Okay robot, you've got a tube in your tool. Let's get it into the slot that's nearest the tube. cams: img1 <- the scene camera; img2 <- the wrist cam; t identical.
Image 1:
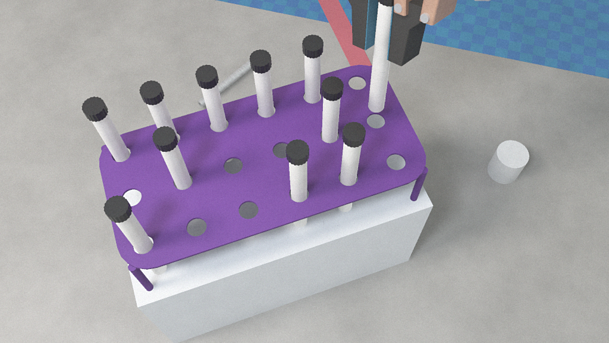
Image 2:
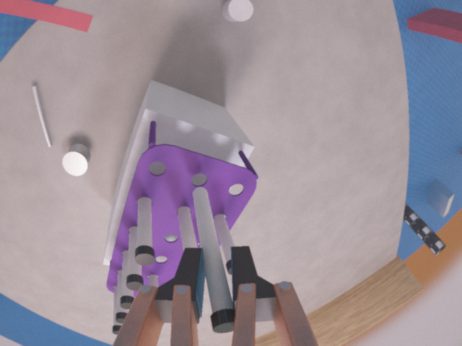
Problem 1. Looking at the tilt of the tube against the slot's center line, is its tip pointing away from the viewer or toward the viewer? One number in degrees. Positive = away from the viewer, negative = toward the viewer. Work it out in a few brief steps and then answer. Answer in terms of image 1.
If it were straight, the tube would be seen about 34° from end-on
It's seen about 37° from end-on
Its tail end leans 37 - 34 = 3° away from the viewer, so its tip points toward the viewer
Final answer: -3
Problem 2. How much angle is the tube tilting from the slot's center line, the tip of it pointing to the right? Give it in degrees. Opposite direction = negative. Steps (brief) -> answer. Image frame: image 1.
Tip at (376,106)
50 mm back along its center line: (382,52)
If it were straight, that would be at (385,55)
The difference has a component of 3.2 px to the left
At about 1.83 px/mm, that's 3.2 / 1.83 = 1.7 mm
Its tail end leans asin(1.7 / 50) = 2° that way, so its tip points to the right
Final answer: 2
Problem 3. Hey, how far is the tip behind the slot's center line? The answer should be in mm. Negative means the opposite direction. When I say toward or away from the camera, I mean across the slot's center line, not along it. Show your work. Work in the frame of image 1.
Image 1: tip at (376,106), slot at (376,120)
Image 2: tip at (199,192), slot at (199,180)
Let g be the gap along the axis, d the offset away from image 1's camera, and s the offset to the right in image 1
s ≈ -1.5 mm
In image 1 it looks 8.3 mm out along the axis: 0.55 g + 0.84 d = 8.3
In image 2 it looks 8.0 mm out along the axis: 0.59 g - 0.75 d - 0.32 s = 8.0
Solving: g = 13.8 mm, d = 0.8 mm
Final answer: 0.8
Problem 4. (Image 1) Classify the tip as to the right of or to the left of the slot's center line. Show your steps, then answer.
Tip at (376,106), slot at (376,120)
Gap along the axis ≈ 13.9 mm
Pushed straight in, it lands at (373,119)
Its miss has a component of 2.4 px to the left
Scale that way ≈ 1.56 px/mm
Offset = 2.4 / 1.56 = 1.5 mm
Final answer: Left
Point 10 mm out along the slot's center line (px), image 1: (377,111)
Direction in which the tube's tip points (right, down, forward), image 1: [0.03, 0.51, 0.86]
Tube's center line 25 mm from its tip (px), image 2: (204,217)
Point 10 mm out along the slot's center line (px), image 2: (201,188)
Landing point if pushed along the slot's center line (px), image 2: (196,180)
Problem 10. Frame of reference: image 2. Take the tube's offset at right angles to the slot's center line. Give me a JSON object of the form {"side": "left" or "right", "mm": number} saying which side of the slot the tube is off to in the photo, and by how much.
{"side": "left", "mm": 1.7}
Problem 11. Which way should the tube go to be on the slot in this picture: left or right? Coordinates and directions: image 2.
right
